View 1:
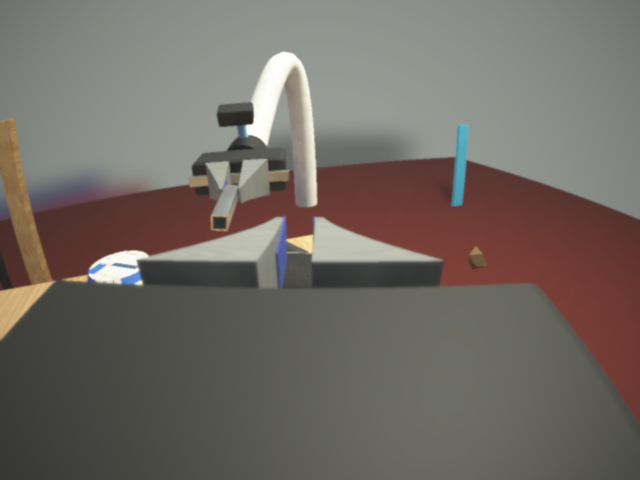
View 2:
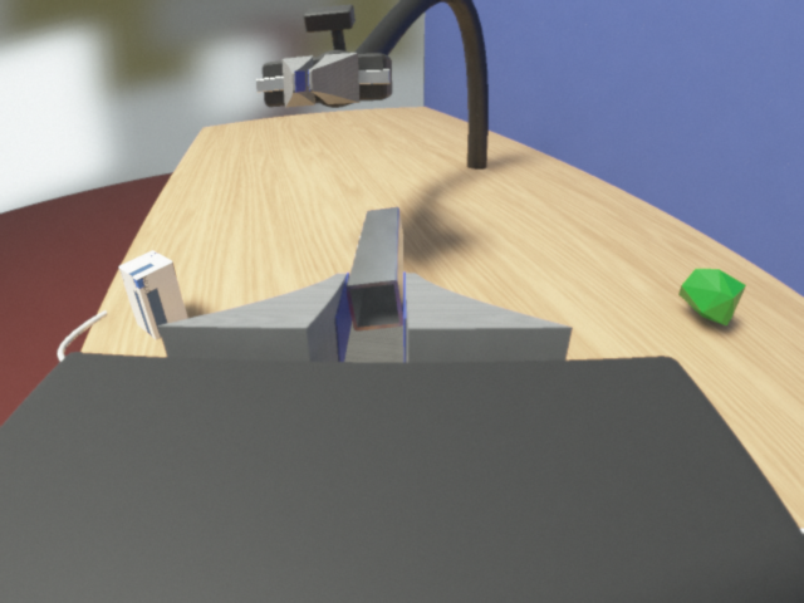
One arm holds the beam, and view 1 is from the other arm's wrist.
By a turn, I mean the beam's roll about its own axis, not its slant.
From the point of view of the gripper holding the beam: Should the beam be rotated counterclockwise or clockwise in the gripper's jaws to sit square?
clockwise

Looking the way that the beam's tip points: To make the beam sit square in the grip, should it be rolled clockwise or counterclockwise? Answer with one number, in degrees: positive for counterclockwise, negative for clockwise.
-7
